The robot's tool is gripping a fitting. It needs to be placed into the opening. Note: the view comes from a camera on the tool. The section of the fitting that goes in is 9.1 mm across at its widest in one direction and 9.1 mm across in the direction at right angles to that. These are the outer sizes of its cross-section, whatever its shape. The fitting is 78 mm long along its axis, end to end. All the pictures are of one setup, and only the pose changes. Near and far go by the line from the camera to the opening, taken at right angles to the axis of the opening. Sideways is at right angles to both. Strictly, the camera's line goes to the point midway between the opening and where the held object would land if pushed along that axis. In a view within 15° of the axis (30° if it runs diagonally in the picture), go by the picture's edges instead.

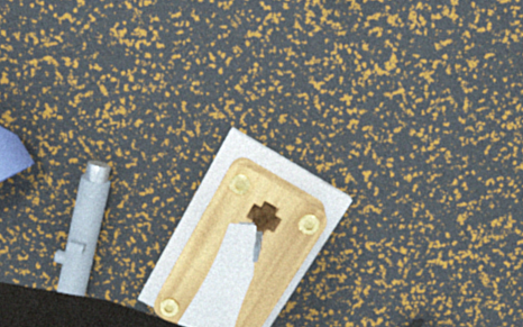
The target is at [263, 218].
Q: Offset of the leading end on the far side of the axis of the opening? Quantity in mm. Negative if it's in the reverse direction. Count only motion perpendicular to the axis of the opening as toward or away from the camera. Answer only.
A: -1

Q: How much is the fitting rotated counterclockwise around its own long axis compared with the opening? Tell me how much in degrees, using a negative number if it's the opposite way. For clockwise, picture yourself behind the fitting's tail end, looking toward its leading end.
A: 27

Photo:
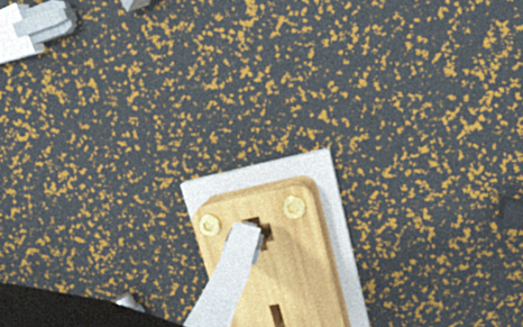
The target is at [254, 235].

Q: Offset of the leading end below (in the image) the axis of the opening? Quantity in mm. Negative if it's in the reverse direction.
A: -1

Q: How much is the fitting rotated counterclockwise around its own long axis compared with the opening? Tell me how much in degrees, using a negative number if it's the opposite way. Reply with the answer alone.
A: -28

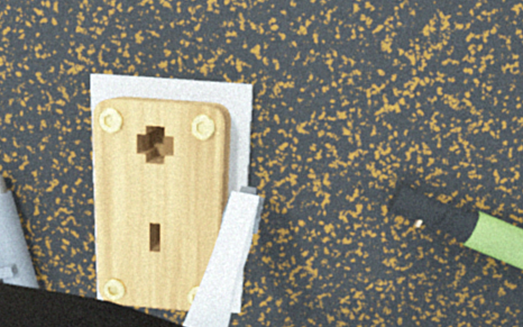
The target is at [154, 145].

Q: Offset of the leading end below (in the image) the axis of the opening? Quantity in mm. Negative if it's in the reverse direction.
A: 14

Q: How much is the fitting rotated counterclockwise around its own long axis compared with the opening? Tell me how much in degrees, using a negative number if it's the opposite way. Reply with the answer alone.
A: -7

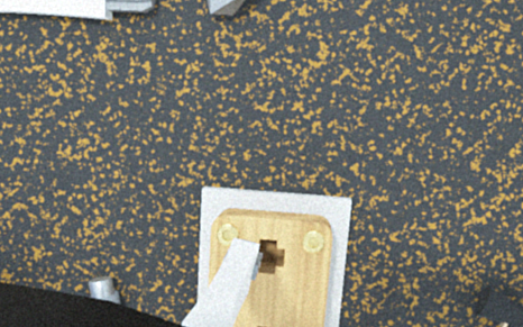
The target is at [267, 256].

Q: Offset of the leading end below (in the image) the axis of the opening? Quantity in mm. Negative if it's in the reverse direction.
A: -2

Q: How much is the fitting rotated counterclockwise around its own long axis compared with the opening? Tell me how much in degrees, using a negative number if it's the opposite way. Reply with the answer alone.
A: -10

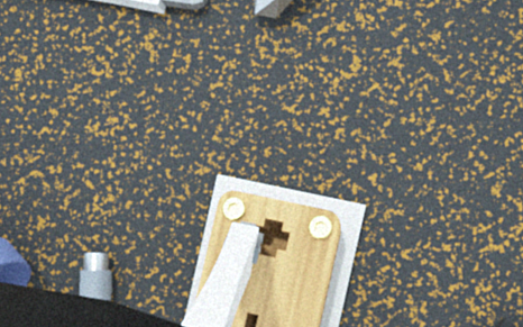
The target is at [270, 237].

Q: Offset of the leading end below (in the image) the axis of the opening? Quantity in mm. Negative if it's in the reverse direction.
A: -1

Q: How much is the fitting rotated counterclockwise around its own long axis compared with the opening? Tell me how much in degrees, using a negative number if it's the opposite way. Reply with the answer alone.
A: 0

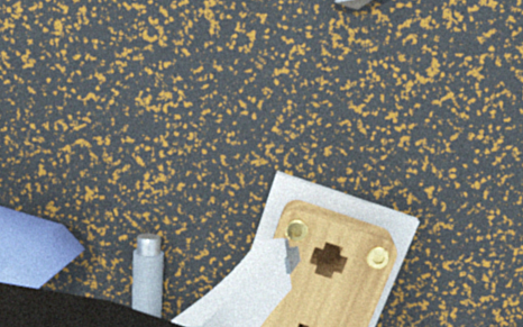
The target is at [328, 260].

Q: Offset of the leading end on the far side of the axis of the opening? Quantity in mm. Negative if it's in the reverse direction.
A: -5

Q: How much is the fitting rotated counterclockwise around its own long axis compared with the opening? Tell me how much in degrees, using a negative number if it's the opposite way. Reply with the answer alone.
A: 27

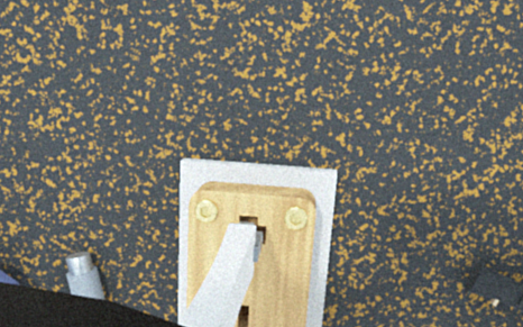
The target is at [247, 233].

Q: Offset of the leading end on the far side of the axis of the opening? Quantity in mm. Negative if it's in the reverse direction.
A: 0

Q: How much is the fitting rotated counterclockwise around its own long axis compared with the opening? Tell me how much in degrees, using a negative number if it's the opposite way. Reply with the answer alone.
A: 0

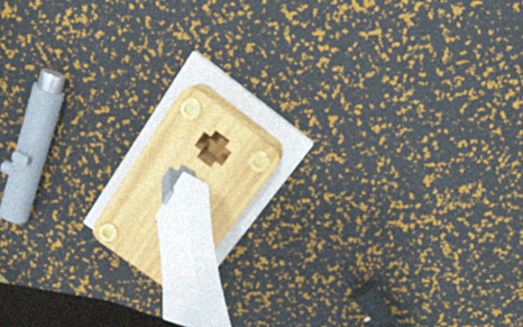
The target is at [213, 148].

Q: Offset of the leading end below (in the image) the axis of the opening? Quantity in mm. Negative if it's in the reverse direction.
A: 3

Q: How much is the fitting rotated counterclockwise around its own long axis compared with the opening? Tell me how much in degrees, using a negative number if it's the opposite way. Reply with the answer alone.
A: 2
